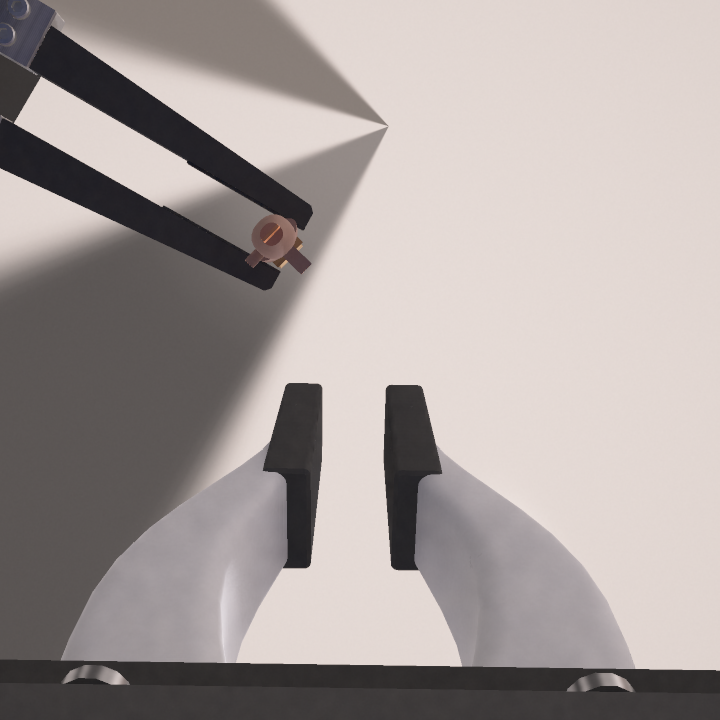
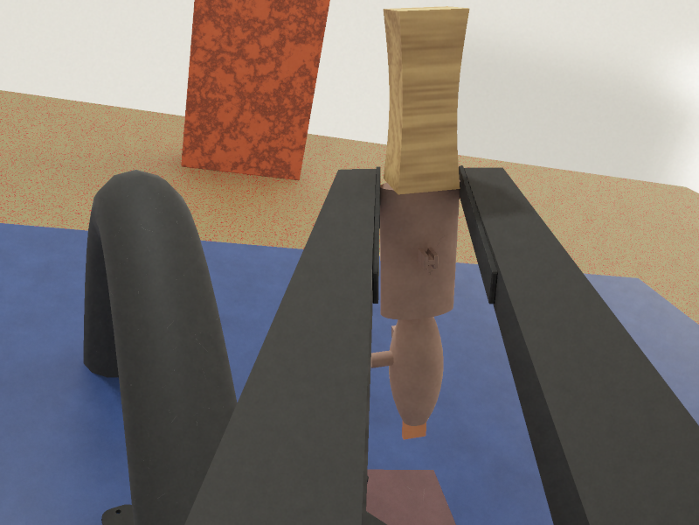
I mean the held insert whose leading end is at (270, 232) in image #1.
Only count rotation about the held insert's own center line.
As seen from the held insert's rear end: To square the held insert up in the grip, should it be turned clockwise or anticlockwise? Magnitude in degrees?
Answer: 15 degrees clockwise
